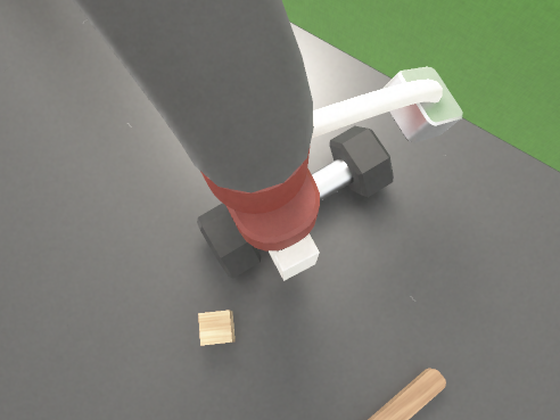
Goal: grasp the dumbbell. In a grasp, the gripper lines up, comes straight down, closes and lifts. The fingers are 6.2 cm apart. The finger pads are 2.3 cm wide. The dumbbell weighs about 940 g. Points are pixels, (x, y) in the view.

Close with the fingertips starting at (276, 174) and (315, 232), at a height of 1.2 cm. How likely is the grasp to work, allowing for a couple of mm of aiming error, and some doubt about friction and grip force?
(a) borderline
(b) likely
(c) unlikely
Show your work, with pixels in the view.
Way in: clear.
The fingers overlap it by 2.6 cm from their tips.
Width at the pads: 2.4 cm
Once gripped, the pads press on it head-on.
Weight: about 940 g
Center of mass: (296, 199), 0.1 cm horizontally from the middle of where it's gripped
The pads can hold that.
Answer: b
